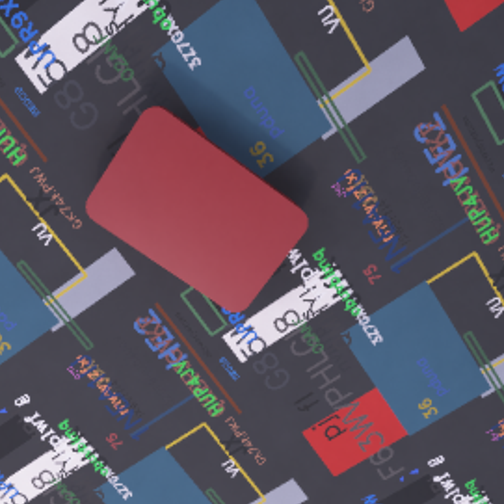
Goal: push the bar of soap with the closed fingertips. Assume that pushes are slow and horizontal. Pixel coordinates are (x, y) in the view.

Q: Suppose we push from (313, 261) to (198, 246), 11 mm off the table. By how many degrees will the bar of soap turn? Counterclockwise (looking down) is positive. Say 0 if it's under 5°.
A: -20
